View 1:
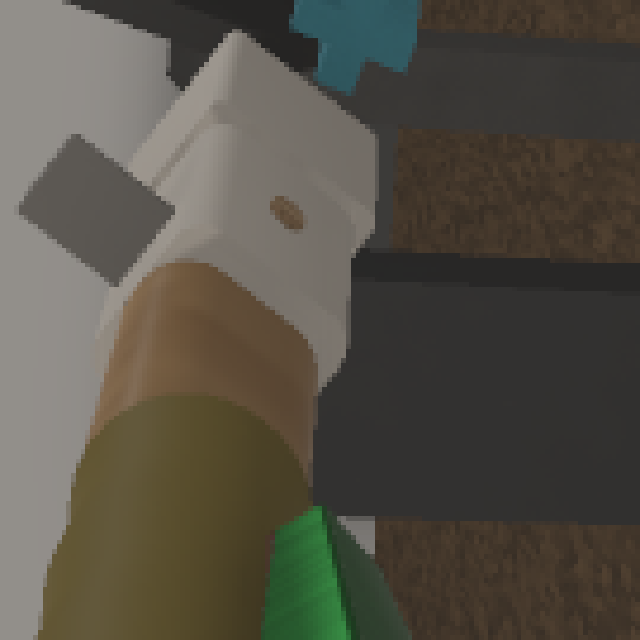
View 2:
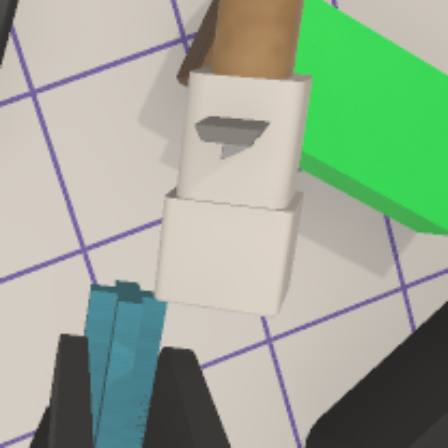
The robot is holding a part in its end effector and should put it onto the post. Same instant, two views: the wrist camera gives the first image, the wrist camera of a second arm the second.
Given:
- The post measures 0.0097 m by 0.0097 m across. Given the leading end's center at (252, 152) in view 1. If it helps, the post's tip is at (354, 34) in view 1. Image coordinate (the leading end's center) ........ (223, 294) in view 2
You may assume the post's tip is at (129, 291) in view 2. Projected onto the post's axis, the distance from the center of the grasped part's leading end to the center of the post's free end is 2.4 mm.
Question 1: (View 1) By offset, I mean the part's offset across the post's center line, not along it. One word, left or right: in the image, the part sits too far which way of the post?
left
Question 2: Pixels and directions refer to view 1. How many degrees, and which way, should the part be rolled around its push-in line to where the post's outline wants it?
16.7° counterclockwise.
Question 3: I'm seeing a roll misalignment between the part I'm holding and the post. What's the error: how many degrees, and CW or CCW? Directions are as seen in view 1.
16.7° CW
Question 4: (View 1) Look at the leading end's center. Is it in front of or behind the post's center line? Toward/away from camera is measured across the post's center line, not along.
Behind
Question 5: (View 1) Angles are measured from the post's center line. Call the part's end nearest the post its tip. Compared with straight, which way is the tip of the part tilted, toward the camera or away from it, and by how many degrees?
Away from the camera, 3.3°
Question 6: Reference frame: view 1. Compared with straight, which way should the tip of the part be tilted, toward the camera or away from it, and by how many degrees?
Toward the camera, 3.3°
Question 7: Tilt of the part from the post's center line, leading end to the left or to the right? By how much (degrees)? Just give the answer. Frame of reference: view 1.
Left, 0.8 degrees
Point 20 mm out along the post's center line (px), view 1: (340, 173)
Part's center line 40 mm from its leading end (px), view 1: (192, 504)
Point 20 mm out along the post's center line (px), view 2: (154, 132)
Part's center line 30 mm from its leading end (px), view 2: (257, 35)
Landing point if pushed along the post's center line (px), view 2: (219, 312)
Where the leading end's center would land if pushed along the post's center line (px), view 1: (256, 136)
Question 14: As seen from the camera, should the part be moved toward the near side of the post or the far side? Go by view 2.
far
